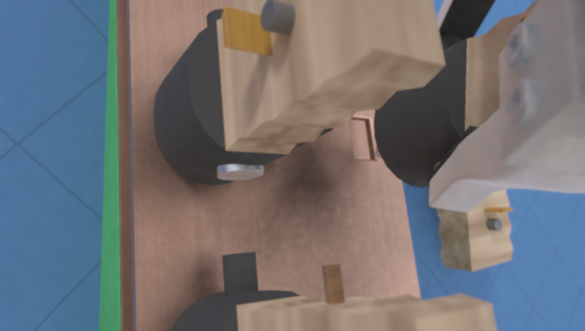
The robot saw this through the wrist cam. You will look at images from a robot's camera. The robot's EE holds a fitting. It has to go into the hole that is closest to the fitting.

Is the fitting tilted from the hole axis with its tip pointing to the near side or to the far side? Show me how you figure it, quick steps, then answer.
Tip at (384, 144)
30 mm back along its center line: (459, 112)
If it were straight, that would be at (462, 113)
The difference has a component of 2.3 px to the near side
At about 2.19 px/mm, that's 2.3 / 2.19 = 1.1 mm
Its tail end leans asin(1.1 / 30) = 2° that way, so its tip points to the far side
=> far side
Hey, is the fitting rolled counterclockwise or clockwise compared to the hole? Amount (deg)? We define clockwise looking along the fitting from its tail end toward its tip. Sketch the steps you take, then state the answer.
Across its tip, its midline runs from (383, 159) to (386, 129)
Matched to the hole, that would run from (387, 160) to (382, 128)
So it's rolled about 18° clockwise
=> 18° clockwise
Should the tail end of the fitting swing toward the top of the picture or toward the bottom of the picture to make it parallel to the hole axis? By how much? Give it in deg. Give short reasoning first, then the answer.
Tip at (384, 144)
30 mm back along its center line: (459, 112)
If it were straight, that would be at (462, 113)
The difference has a component of 1.7 px toward the top of the picture
At about 3.75 px/mm, that's 1.7 / 3.75 = 0.5 mm
Its tail end leans asin(0.5 / 30) = 1° that way, so its tip points toward the bottom of the picture
=> 1° down
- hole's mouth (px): (363, 137)
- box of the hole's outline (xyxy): [350, 115, 376, 159]
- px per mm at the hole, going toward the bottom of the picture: 3.0
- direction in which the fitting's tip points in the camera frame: [-0.50, 0.25, 0.83]
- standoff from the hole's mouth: 8.1 mm
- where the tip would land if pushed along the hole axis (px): (367, 150)
